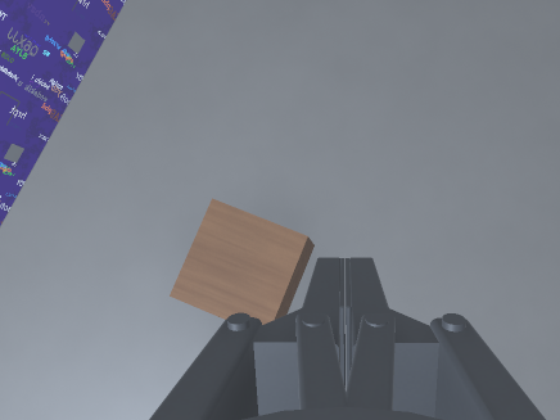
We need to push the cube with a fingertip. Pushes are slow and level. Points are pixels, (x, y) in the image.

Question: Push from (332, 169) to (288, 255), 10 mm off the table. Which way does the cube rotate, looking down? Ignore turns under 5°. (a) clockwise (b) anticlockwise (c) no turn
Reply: a
